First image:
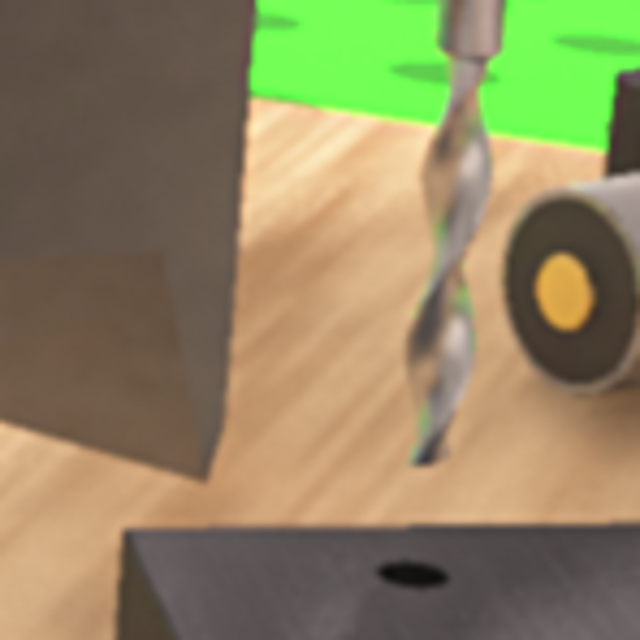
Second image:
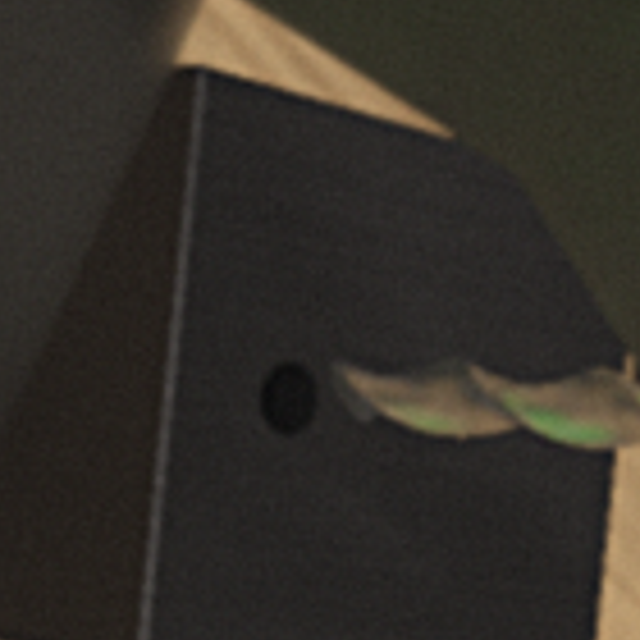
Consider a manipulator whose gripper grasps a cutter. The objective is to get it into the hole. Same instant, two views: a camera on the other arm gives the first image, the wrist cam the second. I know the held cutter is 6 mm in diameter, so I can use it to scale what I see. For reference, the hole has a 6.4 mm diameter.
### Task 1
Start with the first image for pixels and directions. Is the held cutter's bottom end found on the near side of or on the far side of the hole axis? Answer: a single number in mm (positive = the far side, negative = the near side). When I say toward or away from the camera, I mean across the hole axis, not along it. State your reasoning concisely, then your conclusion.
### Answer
The first image: leading end at (428, 458), hole at (413, 575)
The second image: leading end at (350, 388), hole at (289, 398)
Let g be the gap along the axis, d the offset away from the first image's camera, and s the offset to the right in the first image
s ≈ 0.4 mm
In the first image it looks 10.0 mm out along the axis: 0.93 g + 0.37 d = 10.0
In the second image it looks 4.7 mm out along the axis: 0.66 g - 0.71 d + 0.25 s = 4.7
Solving: g = 9.7 mm, d = 2.6 mm
So: 2.6
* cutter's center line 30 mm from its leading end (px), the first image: (462, 117)
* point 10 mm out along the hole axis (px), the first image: (423, 464)
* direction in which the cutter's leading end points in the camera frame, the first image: [-0.09, 0.96, 0.27]
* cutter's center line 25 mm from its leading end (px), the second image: (583, 407)
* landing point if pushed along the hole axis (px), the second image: (268, 382)
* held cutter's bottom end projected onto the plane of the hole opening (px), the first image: (418, 564)
